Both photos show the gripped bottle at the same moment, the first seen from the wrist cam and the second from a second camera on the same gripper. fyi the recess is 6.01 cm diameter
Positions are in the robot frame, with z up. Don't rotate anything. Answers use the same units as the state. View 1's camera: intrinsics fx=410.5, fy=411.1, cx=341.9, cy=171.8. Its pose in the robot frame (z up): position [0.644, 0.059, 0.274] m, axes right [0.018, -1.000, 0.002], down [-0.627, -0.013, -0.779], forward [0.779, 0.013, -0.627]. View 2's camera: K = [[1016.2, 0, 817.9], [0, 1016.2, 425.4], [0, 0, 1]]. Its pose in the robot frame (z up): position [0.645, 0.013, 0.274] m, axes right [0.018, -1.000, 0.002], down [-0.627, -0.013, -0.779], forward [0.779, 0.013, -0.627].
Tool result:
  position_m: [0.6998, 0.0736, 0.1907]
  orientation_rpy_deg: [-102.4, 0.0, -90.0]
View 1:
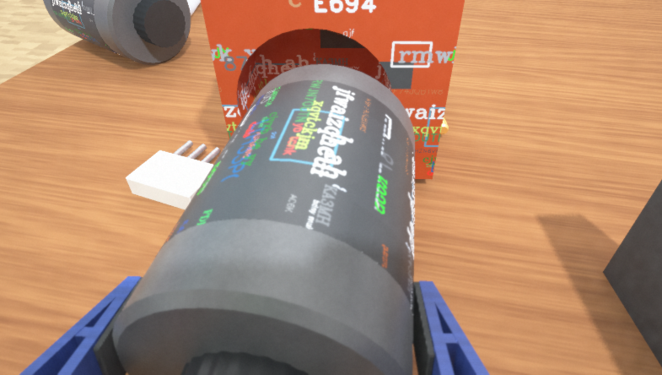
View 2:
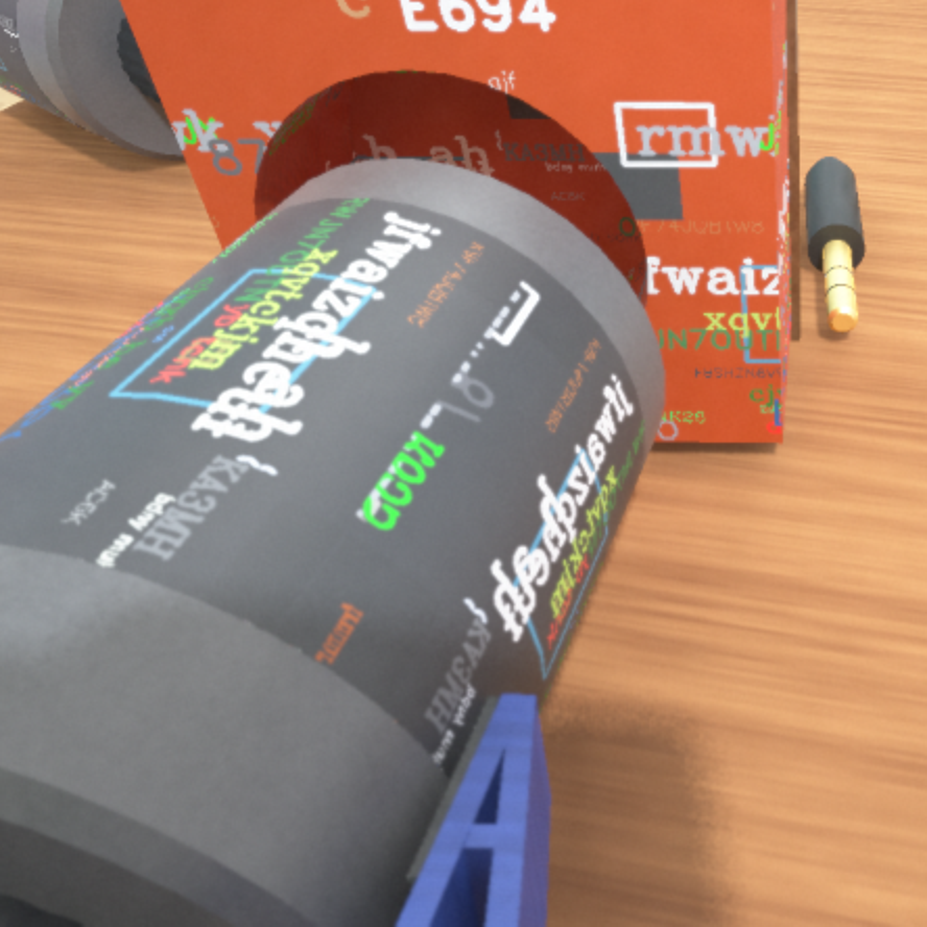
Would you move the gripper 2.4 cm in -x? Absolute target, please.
[0.6758, 0.0736, 0.1907]
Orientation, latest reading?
[-102.4, 0.0, -90.0]
